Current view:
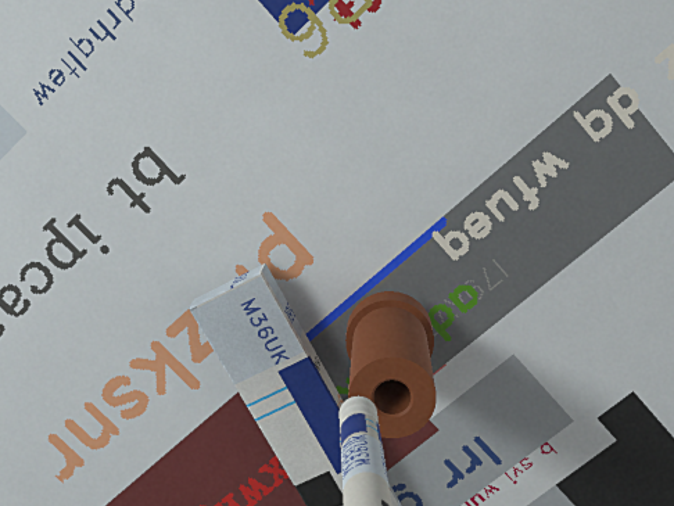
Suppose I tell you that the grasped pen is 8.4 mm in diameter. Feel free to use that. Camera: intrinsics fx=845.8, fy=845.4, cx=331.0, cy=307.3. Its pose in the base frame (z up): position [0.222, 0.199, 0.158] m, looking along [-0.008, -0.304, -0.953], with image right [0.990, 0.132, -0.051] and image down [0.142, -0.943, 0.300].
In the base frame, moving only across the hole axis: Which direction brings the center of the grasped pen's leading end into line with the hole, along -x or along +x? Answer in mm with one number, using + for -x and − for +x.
-8.2

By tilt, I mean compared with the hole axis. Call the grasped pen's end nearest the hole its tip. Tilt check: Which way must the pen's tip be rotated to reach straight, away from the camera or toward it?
The tip must be rotated 2° toward the camera.

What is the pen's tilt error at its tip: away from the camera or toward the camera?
The tip is off by 2° away from the camera.

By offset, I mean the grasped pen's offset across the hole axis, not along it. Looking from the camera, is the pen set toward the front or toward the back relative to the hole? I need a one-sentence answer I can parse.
It is set toward the front.

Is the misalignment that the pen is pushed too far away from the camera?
No

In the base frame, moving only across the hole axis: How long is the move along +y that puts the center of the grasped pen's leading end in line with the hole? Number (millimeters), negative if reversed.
-1.3

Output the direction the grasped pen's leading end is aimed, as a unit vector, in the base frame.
[-0.06, -0.04, -1.00]

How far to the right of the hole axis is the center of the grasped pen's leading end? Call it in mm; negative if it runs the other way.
-7.9

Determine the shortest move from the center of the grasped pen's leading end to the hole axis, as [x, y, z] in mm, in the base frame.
[8.2, -1.3, 0.0]

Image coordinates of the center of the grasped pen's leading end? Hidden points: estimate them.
(357, 412)

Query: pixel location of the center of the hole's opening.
(392, 398)

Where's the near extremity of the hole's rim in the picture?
(392, 380)

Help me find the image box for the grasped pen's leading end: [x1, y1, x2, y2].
[343, 398, 372, 425]

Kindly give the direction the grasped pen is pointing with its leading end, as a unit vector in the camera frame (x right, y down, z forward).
[-0.01, -0.27, 0.96]

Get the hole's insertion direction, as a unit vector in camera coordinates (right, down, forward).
[0.05, -0.30, 0.95]

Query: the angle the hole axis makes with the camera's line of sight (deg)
24°

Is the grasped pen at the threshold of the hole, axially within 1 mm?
No

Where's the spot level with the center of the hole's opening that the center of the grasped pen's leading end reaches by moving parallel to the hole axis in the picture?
(359, 388)
